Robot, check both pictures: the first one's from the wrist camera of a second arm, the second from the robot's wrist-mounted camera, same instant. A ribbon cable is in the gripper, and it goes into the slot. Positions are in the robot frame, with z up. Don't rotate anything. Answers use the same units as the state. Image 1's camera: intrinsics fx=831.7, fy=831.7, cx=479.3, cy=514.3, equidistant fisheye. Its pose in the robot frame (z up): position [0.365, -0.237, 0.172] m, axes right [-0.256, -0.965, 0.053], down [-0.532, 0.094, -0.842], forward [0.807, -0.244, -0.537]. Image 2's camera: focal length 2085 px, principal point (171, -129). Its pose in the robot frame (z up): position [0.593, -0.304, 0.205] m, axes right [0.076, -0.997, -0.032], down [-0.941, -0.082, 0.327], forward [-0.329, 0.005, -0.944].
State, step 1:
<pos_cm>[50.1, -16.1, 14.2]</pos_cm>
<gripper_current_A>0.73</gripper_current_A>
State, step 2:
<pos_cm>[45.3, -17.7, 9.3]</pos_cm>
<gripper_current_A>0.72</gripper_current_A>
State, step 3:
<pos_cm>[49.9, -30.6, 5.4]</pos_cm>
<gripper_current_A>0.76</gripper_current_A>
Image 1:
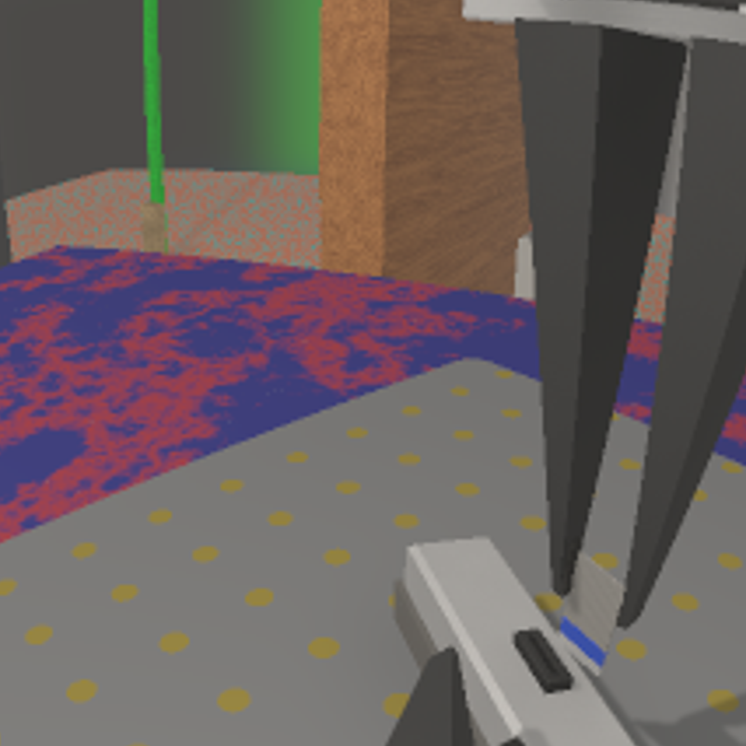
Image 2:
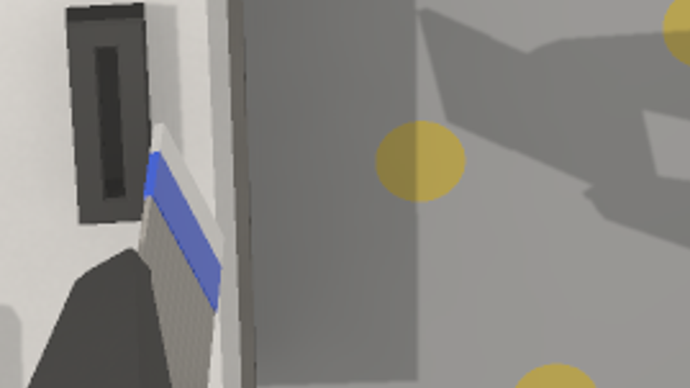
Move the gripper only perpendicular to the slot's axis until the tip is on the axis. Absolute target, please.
[50.3, -29.9, 5.5]
